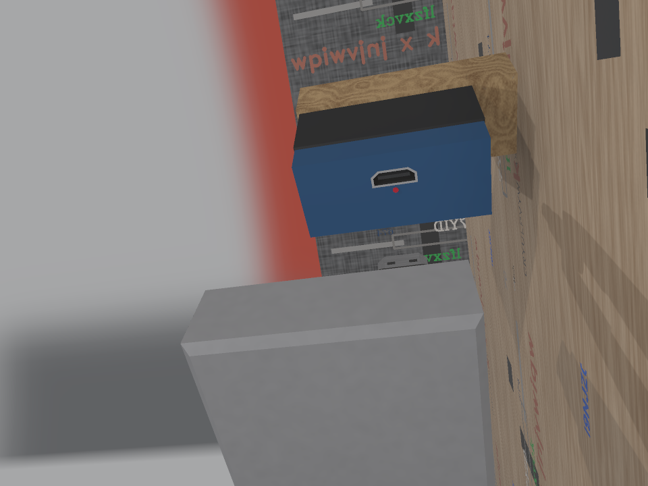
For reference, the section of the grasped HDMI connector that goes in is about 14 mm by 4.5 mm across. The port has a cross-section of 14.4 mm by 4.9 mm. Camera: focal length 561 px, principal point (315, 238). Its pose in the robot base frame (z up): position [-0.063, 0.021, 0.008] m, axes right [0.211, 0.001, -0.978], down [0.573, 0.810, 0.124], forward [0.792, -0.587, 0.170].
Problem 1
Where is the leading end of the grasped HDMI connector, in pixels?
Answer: (402, 261)
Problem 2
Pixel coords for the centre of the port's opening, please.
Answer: (393, 177)
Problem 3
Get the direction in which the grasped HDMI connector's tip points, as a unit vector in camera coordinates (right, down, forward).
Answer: [0.09, -0.48, 0.88]
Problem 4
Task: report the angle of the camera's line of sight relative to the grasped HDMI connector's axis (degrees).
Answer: 31 degrees
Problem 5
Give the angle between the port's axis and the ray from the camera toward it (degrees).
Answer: 32 degrees
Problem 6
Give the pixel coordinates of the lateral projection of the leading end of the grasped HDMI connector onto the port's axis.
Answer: (401, 258)
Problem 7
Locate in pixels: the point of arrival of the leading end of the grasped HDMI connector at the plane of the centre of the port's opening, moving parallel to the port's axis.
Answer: (394, 179)
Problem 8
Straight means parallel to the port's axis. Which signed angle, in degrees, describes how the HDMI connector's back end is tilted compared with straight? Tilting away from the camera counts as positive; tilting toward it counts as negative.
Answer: -10°
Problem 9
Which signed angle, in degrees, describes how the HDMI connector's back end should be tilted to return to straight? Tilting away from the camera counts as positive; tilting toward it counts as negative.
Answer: +10°
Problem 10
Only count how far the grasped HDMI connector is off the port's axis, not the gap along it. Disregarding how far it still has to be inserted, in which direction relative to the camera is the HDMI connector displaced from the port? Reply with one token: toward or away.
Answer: away
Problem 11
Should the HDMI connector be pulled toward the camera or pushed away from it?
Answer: pulled
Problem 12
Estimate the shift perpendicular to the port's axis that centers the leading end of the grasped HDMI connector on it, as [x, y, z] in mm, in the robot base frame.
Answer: [-1.0, -0.3, 0.0]
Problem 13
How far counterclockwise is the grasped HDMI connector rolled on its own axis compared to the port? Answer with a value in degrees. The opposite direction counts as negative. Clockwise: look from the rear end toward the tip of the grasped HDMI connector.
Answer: 0
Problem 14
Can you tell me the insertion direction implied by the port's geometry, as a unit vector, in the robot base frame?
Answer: [0.28, -0.96, 0.00]
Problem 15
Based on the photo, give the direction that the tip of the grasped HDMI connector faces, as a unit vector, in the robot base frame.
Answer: [0.44, -0.90, 0.00]
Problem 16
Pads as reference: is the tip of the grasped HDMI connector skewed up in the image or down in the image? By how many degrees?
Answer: Can't tell exactly from this view: somewhere between 6 degrees up and 24 degrees down. A closer look or another angle would help.
